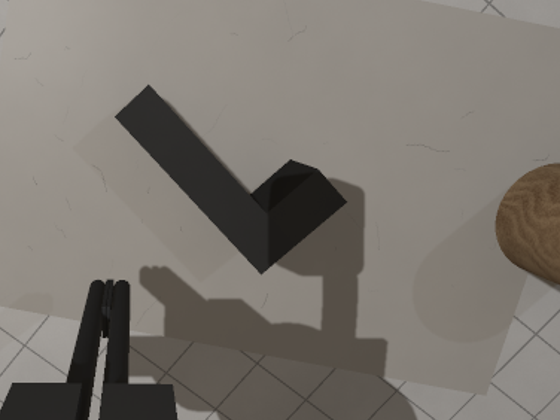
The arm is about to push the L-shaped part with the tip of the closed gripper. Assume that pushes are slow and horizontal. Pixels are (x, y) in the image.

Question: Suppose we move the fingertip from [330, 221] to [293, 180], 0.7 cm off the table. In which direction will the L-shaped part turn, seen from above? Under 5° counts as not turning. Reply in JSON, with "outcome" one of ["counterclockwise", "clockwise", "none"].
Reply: {"outcome": "counterclockwise"}
